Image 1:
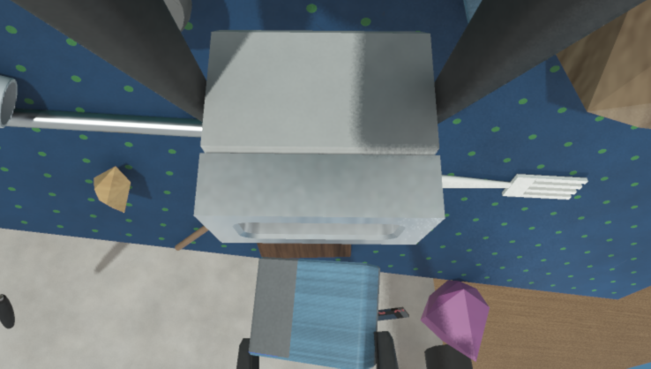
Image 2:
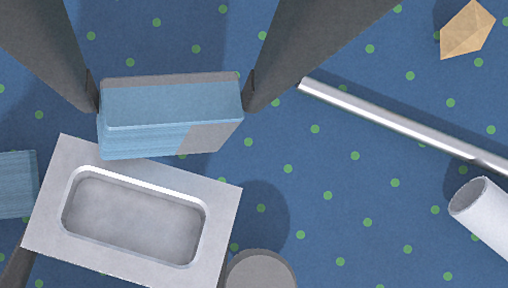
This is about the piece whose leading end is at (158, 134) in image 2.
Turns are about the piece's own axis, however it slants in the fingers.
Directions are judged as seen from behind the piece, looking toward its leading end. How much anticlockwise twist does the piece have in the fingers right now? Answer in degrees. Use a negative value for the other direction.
7
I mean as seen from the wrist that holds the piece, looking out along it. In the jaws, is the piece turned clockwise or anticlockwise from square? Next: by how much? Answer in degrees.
7° anticlockwise
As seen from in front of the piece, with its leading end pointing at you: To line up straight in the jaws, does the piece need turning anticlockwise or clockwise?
anticlockwise
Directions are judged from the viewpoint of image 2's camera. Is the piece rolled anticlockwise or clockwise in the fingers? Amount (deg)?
7° anticlockwise
